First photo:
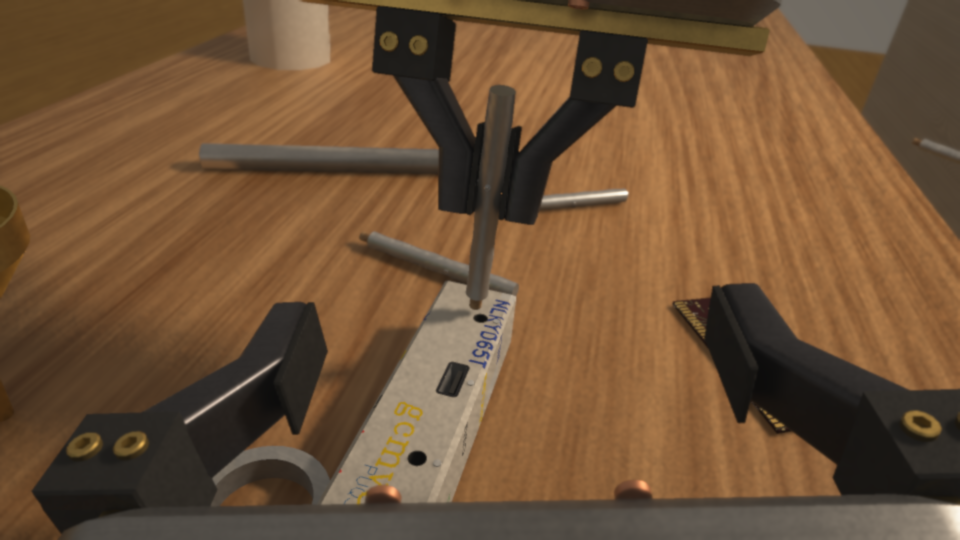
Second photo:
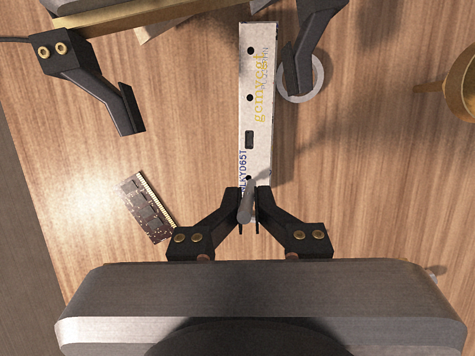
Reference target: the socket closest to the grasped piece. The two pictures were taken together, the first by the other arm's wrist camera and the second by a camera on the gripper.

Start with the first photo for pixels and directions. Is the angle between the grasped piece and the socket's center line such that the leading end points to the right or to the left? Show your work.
Leading end at (475, 305)
50 mm back along its center line: (491, 175)
If it were straight, that would be at (486, 166)
The difference has a component of 6.0 px to the right
At about 3.53 px/mm, that's 6.0 / 3.53 = 1.7 mm
Its rear end leans asin(1.7 / 50) = 2° that way, so its leading end points to the left
=> left
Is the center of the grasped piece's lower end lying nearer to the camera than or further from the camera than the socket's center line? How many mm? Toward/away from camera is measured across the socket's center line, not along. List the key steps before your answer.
The first photo: leading end at (475, 305), socket at (480, 318)
The second photo: leading end at (251, 181), socket at (248, 177)
Let g be the gap along the axis, d the offset away from the first photo's camera, and s the offset to the right in the first photo
s ≈ -2.1 mm
In the first photo it looks 3.9 mm out along the axis: 0.79 g + 0.62 d = 3.9
In the second photo it looks 2.9 mm out along the axis: 0.29 g + 0.93 d + 0.23 s = 2.9
Solving: g = 2.8 mm, d = 2.8 mm
=> further, 2.8 mm
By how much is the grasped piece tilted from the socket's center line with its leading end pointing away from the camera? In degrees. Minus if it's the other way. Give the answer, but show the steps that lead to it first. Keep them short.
If it were straight, the grasped piece would be seen about 53° from end-on
It's seen about 48° from end-on
Its rear end leans 53 - 48 = 5° nearer to the camera, so its leading end points further from the camera
=> 5
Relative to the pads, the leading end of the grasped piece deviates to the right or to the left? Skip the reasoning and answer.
left
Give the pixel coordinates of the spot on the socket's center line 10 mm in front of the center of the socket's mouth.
(482, 293)
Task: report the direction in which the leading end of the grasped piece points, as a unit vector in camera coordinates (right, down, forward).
[-0.10, 0.77, 0.63]
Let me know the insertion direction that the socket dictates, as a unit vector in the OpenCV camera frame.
[-0.07, 0.83, 0.56]
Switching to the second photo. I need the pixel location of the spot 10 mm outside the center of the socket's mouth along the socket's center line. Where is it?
(248, 181)
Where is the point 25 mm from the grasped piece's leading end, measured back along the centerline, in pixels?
(250, 189)
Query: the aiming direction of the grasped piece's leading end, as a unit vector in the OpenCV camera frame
[0.11, -0.21, 0.97]
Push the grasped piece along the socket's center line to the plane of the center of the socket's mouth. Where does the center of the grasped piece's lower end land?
(251, 180)
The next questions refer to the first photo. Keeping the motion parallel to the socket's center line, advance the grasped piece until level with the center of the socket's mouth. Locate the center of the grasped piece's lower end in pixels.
(474, 312)
